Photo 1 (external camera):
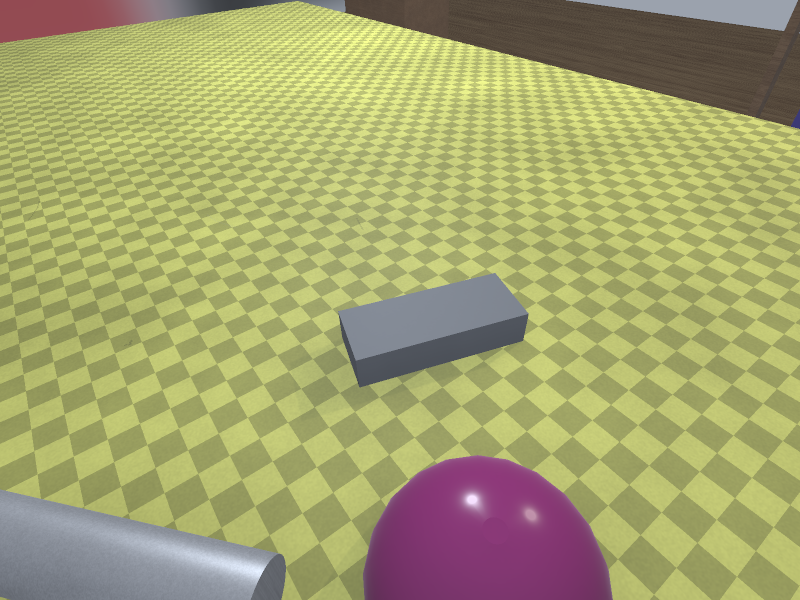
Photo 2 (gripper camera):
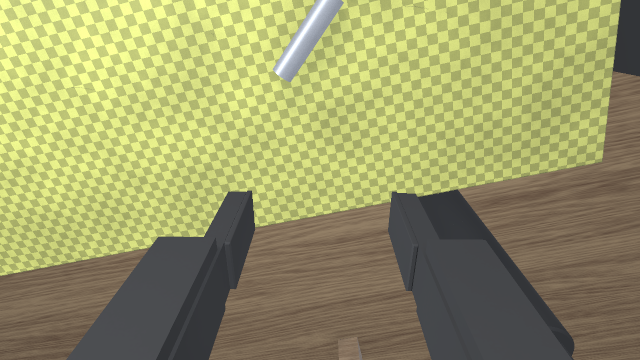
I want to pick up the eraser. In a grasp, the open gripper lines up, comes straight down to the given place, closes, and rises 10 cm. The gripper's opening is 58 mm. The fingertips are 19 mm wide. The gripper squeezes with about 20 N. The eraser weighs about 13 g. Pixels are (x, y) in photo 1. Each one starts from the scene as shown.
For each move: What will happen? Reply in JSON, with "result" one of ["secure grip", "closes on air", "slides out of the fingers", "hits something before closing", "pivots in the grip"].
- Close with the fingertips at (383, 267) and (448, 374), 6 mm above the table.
{"result": "secure grip"}
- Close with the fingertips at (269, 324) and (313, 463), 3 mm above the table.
{"result": "closes on air"}
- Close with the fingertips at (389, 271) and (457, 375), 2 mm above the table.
{"result": "secure grip"}
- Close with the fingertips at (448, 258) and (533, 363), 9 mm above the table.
{"result": "secure grip"}
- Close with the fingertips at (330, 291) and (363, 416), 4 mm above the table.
{"result": "secure grip"}
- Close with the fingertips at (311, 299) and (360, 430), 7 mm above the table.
{"result": "secure grip"}
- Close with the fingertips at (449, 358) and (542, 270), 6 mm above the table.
{"result": "hits something before closing"}
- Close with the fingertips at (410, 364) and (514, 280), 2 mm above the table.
{"result": "hits something before closing"}
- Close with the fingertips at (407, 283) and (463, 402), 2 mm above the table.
{"result": "secure grip"}
